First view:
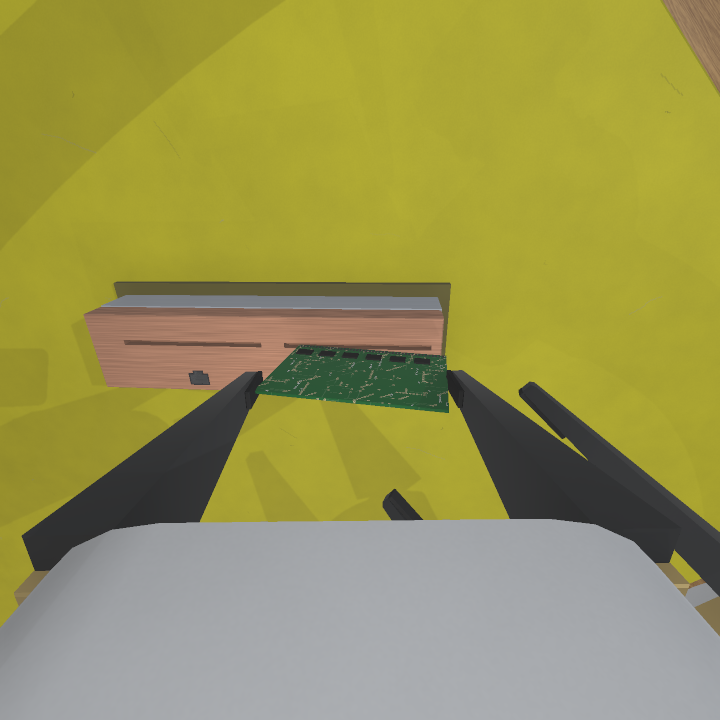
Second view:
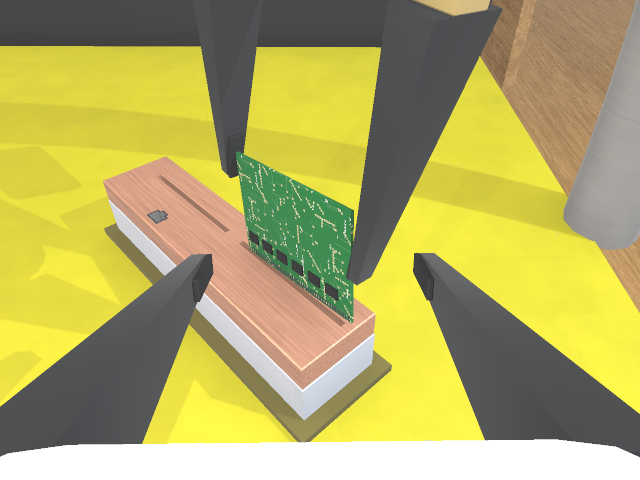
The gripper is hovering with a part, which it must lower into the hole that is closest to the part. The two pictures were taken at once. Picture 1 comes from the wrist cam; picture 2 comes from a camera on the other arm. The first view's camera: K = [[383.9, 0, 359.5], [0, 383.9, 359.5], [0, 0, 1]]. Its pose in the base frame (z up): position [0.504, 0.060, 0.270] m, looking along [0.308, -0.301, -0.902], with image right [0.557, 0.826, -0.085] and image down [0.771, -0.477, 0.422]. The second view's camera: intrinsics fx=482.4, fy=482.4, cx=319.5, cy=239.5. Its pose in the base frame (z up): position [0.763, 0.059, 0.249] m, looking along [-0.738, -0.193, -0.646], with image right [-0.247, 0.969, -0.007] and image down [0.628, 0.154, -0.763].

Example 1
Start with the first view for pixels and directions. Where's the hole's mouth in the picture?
(356, 346)
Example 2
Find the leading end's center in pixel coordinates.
(370, 351)
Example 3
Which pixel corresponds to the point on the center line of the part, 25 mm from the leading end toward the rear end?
(363, 366)
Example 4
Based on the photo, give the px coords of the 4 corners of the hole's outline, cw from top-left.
(284, 342), (430, 345), (430, 350), (285, 347)
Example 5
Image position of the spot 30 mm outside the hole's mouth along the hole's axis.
(351, 367)
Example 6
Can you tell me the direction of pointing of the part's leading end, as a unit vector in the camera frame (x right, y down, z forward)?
[0.19, -0.37, 0.91]
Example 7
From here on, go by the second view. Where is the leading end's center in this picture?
(296, 282)
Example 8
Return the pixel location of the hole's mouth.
(287, 279)
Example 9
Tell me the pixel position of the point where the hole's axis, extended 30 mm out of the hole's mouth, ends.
(284, 241)
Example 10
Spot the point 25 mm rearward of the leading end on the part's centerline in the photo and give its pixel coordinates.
(293, 246)
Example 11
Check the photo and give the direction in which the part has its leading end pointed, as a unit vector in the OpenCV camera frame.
[0.04, 0.83, 0.56]
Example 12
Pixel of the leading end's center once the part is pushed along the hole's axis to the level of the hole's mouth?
(296, 288)
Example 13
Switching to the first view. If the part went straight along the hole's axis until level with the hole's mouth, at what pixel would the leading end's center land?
(371, 347)
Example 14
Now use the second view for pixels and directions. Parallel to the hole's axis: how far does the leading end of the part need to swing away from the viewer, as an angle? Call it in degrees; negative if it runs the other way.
6
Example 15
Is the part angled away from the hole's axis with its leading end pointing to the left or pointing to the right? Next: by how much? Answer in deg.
1° right
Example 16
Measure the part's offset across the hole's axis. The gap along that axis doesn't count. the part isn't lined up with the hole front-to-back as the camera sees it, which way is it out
forward, toward the camera
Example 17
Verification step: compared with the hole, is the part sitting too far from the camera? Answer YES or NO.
NO
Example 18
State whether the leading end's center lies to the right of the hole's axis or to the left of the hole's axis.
right
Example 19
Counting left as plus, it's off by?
-5.0 mm
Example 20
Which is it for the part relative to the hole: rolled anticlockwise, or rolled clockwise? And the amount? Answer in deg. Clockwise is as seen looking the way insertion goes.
1° clockwise
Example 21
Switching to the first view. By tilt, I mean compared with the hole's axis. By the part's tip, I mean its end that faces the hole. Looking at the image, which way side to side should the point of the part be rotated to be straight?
Left
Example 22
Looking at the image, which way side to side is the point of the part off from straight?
Right
